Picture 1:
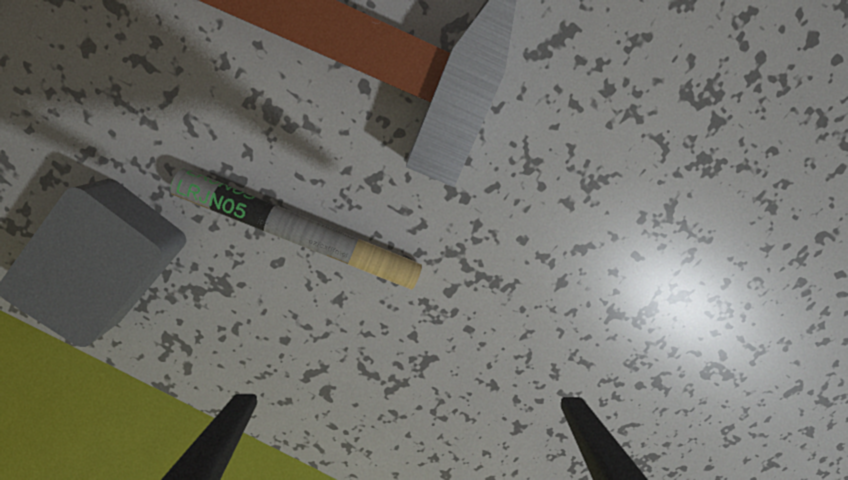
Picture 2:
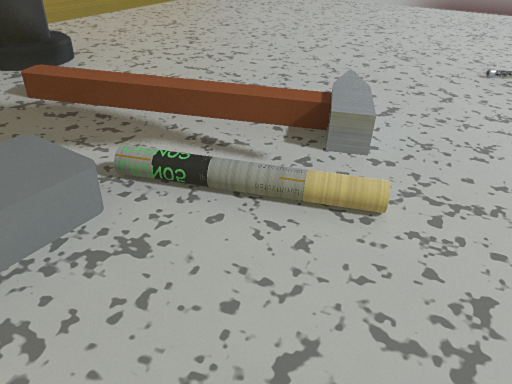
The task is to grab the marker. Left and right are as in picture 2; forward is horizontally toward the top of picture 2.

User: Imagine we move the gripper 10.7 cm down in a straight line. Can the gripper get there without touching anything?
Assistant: Yes
